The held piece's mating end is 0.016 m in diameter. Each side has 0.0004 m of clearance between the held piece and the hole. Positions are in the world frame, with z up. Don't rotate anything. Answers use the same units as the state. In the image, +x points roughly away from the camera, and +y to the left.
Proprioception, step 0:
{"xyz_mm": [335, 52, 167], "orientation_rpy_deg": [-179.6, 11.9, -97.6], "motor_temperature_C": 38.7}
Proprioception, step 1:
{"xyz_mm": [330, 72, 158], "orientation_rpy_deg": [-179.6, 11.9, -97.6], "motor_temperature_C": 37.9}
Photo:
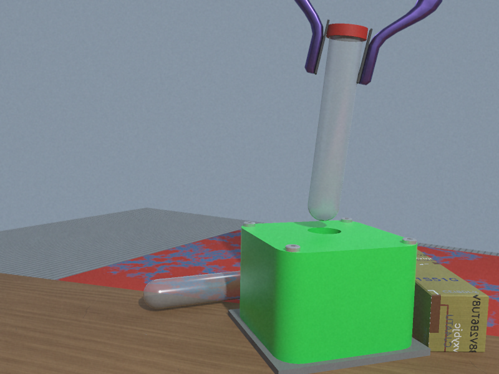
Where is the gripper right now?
[330, 72, 158]
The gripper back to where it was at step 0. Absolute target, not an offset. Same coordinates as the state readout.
[335, 52, 167]
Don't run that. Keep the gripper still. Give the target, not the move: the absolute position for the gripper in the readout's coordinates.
[330, 72, 158]
